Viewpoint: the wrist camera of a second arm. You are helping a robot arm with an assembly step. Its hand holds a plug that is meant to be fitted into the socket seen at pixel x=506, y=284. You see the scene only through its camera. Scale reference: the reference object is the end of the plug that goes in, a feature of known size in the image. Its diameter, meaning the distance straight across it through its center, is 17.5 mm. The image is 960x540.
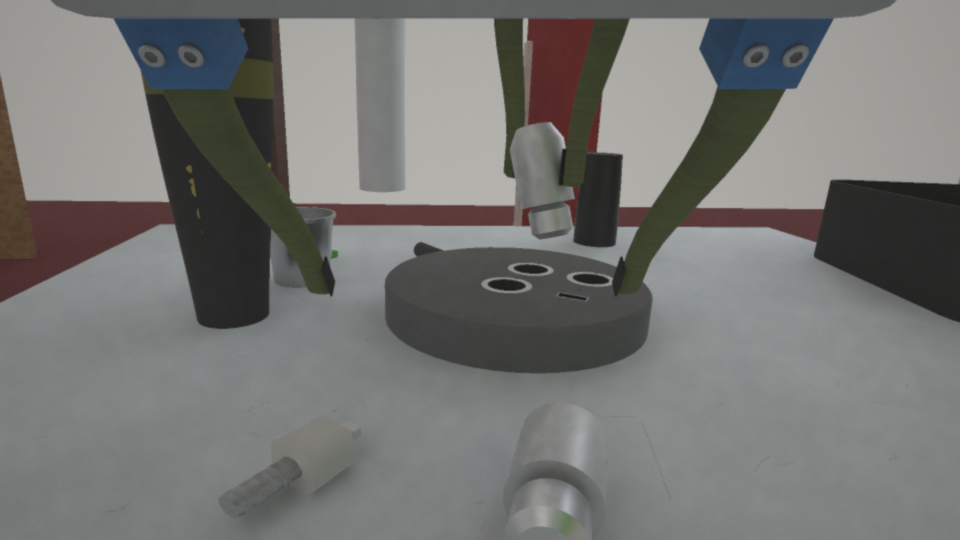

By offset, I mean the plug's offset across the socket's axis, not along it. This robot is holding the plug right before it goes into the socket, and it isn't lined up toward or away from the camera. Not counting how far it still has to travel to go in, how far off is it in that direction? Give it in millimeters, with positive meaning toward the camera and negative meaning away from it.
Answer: +12.7 mm
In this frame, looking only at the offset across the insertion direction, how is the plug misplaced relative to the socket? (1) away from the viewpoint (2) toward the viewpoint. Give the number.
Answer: 2
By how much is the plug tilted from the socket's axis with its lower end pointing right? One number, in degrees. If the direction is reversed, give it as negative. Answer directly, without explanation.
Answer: 14
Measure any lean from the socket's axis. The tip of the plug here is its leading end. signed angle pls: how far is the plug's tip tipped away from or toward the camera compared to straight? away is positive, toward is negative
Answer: -10°
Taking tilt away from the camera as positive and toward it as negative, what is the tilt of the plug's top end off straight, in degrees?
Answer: +10°
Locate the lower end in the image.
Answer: [553, 236]
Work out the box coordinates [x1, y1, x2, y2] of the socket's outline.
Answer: [487, 279, 525, 291]
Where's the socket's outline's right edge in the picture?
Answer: [525, 286]
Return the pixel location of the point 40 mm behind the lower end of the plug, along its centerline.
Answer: [536, 142]
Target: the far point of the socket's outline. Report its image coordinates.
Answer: [507, 279]
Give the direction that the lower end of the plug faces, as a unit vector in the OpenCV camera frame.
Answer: [0.19, 0.98, 0.09]
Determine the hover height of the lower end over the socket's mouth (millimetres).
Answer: 26.9 mm
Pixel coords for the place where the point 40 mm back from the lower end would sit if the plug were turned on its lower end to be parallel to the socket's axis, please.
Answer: [561, 139]
